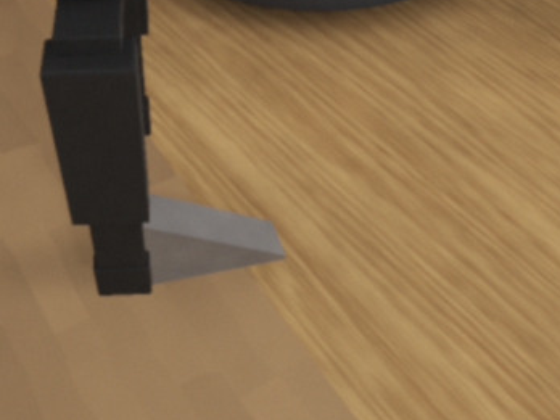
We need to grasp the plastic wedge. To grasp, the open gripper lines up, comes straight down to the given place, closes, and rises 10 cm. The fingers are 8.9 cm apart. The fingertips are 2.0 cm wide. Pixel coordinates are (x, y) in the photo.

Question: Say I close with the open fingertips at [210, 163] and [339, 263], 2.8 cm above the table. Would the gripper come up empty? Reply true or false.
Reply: true
